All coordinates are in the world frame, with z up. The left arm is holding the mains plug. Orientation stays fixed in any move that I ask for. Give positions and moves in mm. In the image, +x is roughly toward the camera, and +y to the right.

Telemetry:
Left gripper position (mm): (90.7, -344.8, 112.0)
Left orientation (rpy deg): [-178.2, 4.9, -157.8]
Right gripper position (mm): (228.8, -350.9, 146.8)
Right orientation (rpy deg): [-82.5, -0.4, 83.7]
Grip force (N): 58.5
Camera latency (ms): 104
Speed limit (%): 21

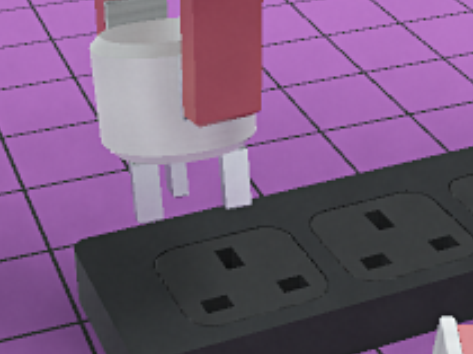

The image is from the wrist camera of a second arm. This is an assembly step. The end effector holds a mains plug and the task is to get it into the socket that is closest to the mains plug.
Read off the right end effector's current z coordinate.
146.8
